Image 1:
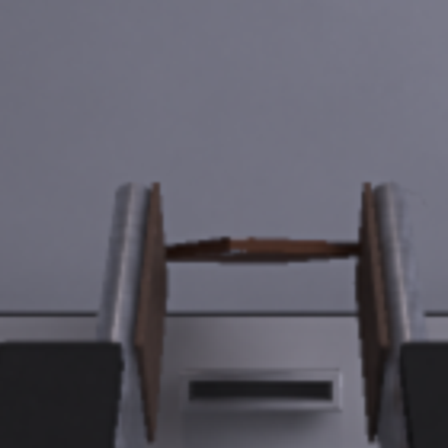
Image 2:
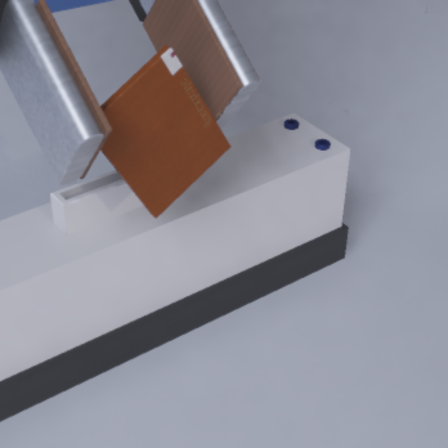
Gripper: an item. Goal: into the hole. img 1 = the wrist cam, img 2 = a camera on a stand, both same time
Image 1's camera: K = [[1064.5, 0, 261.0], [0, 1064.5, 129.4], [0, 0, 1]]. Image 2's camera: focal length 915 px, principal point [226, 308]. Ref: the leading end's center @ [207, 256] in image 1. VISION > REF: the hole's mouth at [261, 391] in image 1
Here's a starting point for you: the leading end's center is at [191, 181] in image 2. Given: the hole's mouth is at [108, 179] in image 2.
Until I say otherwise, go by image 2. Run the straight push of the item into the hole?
Not yet. Tilt the item's tail end 25° to the right and 15° further from the camera, pivoting on its leading end. Move the item 19.7 mm to the left and 14.9 mm further from the camera. Then slide it straight in.
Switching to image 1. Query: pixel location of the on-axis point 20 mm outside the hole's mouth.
[261, 398]
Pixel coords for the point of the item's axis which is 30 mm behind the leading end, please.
[296, 247]
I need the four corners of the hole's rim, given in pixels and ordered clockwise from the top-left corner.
[189, 381], [333, 381], [333, 401], [188, 401]
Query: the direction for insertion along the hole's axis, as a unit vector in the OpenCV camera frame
[0.00, 0.19, 0.98]
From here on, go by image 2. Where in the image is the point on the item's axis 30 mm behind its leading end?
[130, 92]
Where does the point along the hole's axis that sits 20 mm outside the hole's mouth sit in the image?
[101, 106]
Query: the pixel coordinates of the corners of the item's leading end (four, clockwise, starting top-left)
[151, 215], [226, 143], [231, 147], [156, 219]
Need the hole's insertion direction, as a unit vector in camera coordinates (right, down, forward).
[-0.01, 0.75, 0.66]
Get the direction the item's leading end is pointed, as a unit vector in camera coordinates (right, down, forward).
[0.39, 0.49, 0.78]
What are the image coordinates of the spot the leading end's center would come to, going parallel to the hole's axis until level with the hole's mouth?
[192, 211]
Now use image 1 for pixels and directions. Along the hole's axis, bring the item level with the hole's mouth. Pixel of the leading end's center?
[210, 260]
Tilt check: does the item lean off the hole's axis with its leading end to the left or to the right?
Left
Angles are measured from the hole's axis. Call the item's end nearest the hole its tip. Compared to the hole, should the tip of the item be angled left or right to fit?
Right.
